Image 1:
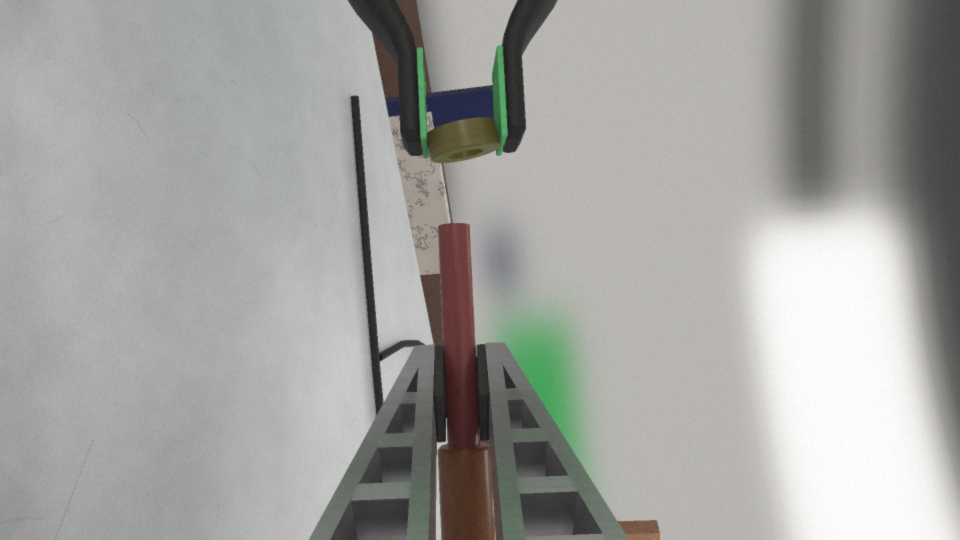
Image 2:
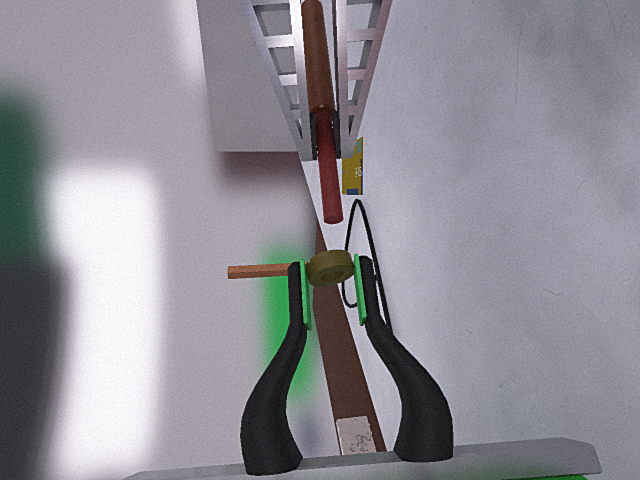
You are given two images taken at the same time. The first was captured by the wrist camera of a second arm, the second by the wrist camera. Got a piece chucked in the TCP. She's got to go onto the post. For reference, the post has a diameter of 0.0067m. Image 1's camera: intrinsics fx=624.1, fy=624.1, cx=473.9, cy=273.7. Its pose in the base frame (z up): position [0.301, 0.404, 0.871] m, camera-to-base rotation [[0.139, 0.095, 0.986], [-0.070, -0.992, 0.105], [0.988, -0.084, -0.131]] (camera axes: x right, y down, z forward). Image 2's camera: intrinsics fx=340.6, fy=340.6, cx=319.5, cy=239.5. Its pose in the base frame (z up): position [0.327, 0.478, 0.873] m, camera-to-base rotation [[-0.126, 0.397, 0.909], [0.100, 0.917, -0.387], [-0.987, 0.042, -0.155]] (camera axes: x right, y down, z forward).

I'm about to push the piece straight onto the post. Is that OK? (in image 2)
No. Tilt the piece's tail end 10° left and 6° farther from the camera, pivoting on its leading end. Shift the piece 3.2 mm right and 1.5 mm farther from the camera. Then push it straight on.

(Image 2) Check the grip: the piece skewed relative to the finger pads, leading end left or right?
left
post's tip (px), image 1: (453, 225)
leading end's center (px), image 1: (465, 154)
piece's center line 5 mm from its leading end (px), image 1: (460, 130)
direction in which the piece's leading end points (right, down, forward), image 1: [0.21, 0.98, 0.01]
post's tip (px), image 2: (333, 219)
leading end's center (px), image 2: (327, 260)
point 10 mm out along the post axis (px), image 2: (336, 247)
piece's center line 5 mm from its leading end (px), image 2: (331, 275)
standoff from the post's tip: 14.8 mm
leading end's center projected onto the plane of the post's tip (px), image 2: (324, 218)
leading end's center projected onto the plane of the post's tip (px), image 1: (469, 224)

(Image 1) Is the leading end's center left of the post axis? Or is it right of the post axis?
right

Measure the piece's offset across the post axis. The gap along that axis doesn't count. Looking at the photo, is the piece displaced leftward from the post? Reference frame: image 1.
No
